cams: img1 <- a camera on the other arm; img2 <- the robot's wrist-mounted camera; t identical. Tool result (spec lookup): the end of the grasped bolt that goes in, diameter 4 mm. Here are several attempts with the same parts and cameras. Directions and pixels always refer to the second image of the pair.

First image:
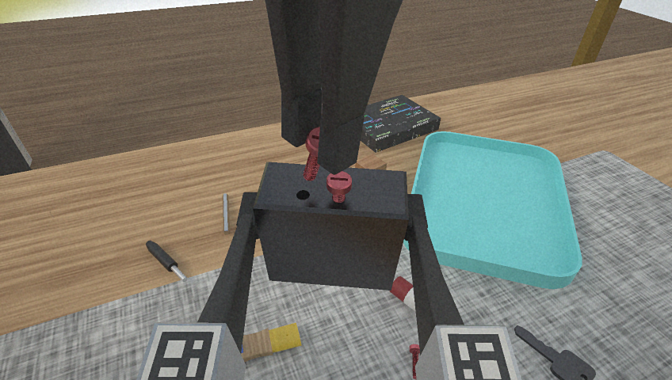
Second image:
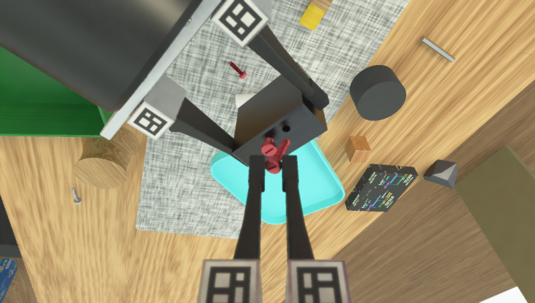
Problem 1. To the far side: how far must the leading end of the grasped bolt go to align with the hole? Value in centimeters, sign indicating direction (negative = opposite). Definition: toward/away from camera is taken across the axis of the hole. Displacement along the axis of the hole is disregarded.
-0.30
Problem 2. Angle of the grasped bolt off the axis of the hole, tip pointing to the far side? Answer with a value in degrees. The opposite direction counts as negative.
4.4
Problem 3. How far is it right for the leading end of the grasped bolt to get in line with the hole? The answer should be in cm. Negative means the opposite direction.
0.03
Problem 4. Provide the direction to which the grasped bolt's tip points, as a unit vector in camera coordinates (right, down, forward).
[0.35, -0.59, 0.73]

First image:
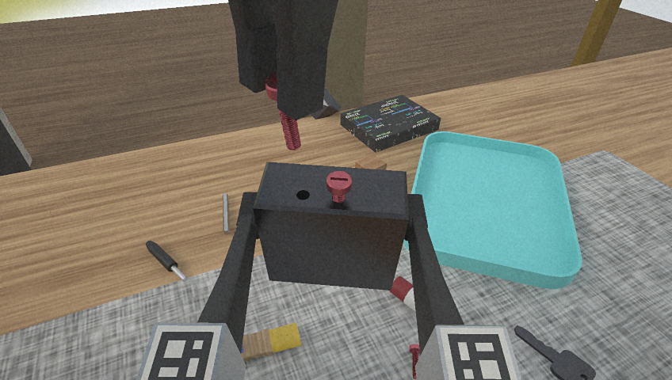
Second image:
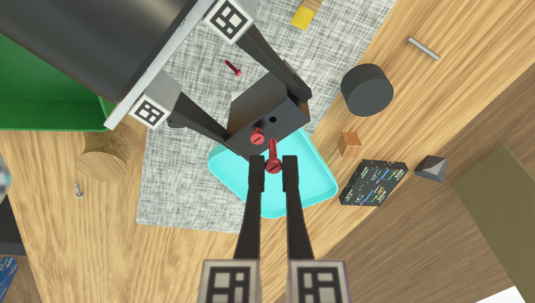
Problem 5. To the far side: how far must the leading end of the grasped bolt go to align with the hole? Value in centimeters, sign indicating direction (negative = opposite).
0.20
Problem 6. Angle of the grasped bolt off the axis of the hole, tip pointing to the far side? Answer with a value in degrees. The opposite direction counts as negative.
4.7
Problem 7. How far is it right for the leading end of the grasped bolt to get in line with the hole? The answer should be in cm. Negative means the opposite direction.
0.02
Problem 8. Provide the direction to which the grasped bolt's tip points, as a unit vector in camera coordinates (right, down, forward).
[-0.01, -0.60, 0.80]

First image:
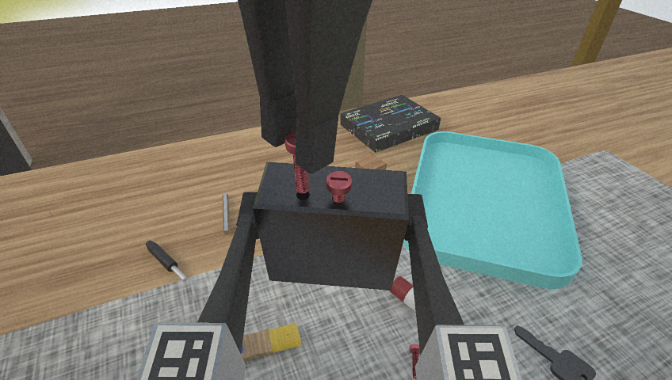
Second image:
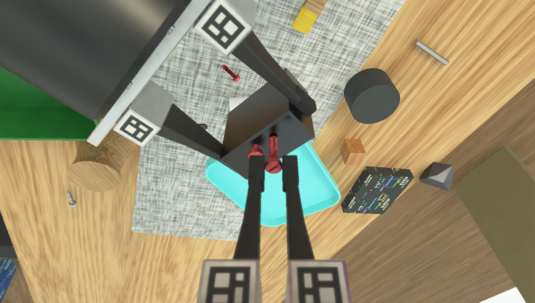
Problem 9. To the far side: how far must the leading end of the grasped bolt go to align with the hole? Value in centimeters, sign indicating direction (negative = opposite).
0.00
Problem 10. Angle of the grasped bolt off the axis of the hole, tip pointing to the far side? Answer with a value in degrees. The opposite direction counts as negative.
0.0
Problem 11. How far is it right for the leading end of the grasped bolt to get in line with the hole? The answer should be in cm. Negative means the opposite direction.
0.00
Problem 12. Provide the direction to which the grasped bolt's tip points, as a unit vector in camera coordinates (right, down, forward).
[0.01, -0.67, 0.74]

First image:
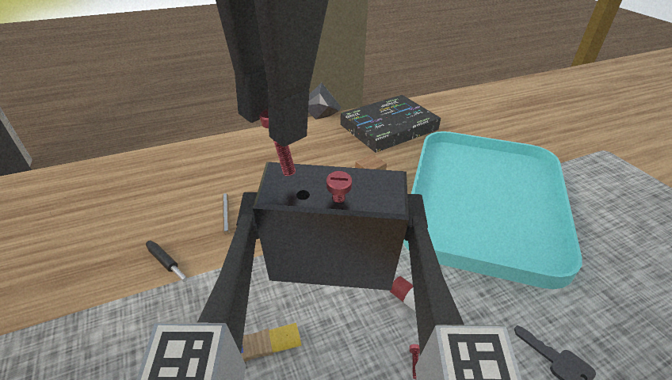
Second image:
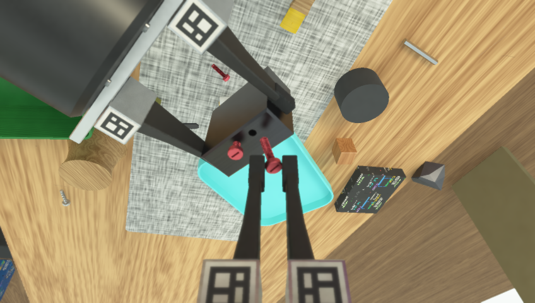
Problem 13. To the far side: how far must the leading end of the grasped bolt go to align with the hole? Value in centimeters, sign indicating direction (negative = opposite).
0.05
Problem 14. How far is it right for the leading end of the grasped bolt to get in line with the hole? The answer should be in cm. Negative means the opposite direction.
-0.57
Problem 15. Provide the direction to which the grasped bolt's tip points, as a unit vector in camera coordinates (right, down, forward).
[-0.24, -0.65, 0.72]

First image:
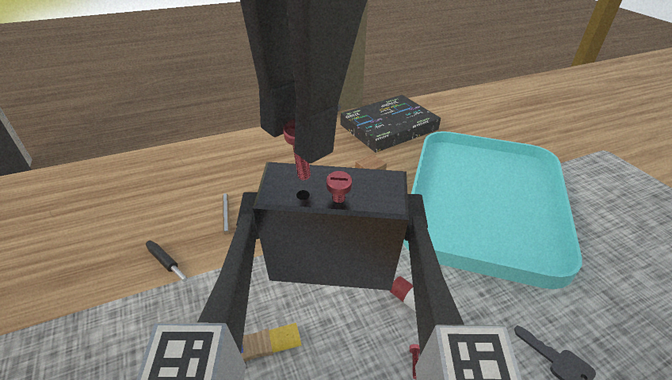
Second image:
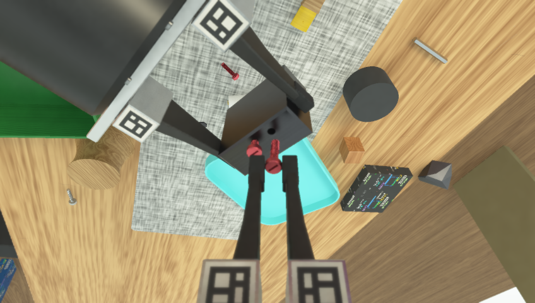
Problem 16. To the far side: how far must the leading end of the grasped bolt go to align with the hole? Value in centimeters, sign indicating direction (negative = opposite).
-0.26
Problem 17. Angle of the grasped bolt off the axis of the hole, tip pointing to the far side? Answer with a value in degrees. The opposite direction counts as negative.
6.1
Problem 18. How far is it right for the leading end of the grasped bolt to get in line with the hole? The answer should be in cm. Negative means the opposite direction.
-0.20
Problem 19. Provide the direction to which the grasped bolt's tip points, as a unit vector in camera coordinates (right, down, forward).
[0.07, -0.58, 0.81]
